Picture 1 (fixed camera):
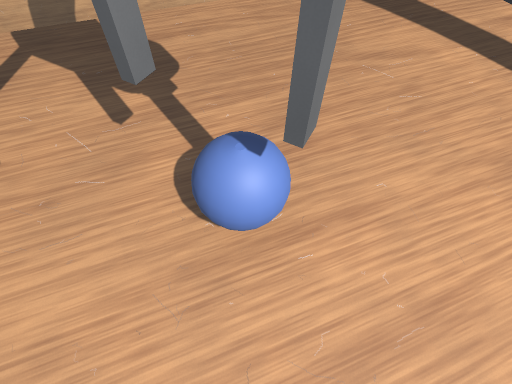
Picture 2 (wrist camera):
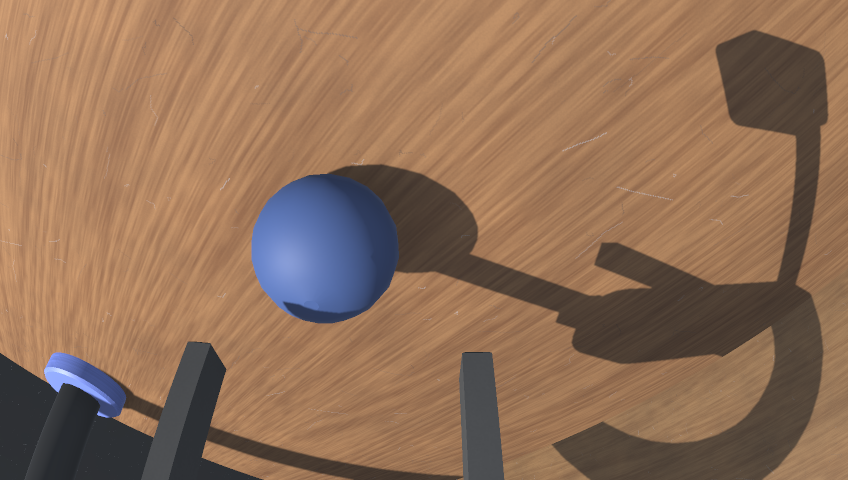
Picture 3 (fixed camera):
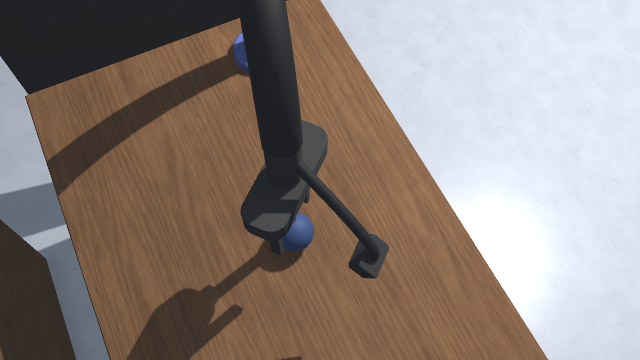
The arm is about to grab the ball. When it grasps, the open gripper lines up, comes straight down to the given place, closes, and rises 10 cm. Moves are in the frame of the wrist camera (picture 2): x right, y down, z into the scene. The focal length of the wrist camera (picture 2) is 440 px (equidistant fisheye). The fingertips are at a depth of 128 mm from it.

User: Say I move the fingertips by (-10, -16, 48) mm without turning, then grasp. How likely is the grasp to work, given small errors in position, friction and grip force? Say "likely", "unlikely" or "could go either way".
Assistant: could go either way

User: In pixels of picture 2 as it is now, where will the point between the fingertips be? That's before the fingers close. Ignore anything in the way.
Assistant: (332, 291)

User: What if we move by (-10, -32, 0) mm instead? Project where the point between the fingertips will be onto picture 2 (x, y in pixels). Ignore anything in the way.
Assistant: (299, 256)

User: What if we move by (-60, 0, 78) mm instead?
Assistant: (247, 314)

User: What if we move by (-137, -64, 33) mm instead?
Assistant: (75, 184)

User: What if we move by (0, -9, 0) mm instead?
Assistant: (332, 335)
